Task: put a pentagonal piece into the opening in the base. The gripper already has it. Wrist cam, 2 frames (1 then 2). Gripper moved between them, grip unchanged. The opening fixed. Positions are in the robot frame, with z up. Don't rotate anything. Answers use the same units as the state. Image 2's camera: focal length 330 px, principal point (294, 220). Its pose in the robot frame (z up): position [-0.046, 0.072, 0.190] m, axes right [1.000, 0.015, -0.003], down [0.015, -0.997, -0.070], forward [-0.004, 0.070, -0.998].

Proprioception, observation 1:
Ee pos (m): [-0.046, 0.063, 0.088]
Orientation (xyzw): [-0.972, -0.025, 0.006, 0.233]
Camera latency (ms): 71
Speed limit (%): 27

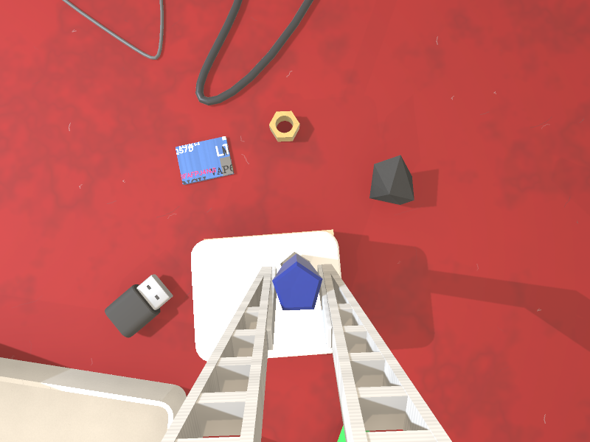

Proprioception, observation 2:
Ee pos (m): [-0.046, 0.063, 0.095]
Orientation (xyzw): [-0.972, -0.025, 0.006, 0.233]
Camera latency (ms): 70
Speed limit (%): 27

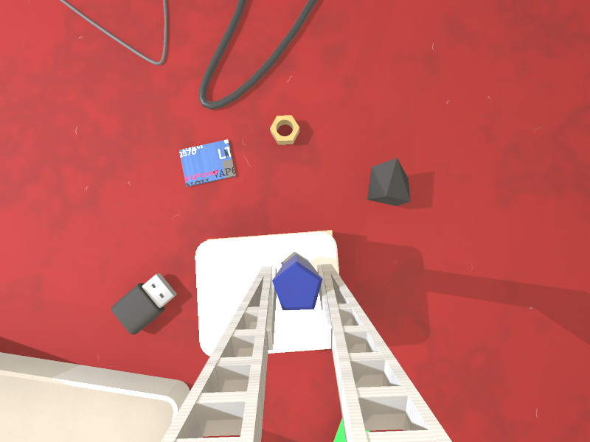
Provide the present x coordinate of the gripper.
-0.046
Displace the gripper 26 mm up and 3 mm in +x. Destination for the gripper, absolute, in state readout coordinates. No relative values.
[-0.043, 0.063, 0.121]
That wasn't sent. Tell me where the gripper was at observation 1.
[-0.046, 0.063, 0.088]
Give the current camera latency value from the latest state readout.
70 ms
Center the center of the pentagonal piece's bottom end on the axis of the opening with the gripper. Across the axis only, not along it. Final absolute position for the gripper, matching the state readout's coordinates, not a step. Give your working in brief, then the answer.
Now at [-0.046, 0.063, 0.095]
Move by [-0.001, 0.000, 0.000]
x: -0.046 - 0.001 = -0.047
y: 0.063 + 0.000 = 0.063
z: 0.095 + 0.000 = 0.095
Answer: [-0.047, 0.063, 0.095]
